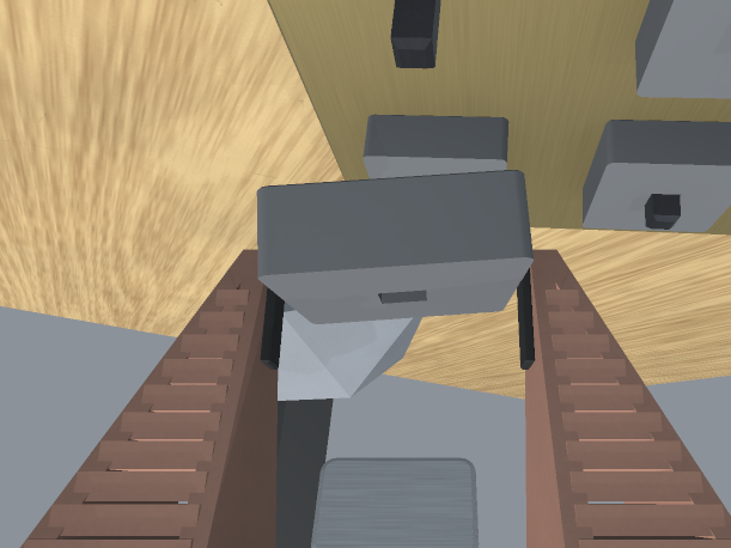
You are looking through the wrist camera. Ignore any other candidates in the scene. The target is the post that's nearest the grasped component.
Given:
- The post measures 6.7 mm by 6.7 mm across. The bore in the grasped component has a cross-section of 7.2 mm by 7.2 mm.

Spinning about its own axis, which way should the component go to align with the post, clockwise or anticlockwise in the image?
It should go anticlockwise.

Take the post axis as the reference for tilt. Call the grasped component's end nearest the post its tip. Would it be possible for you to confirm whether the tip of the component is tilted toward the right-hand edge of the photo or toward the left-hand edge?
It is tilted toward the left-hand edge.

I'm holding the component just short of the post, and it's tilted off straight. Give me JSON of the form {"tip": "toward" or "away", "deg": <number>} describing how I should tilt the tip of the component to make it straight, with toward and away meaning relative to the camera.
{"tip": "away", "deg": 5}

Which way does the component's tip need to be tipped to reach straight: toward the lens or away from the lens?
Away from the lens, by 5°.

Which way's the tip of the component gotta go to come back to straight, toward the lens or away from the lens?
Away

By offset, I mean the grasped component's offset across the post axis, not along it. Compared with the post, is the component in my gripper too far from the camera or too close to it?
It's too far from the camera.
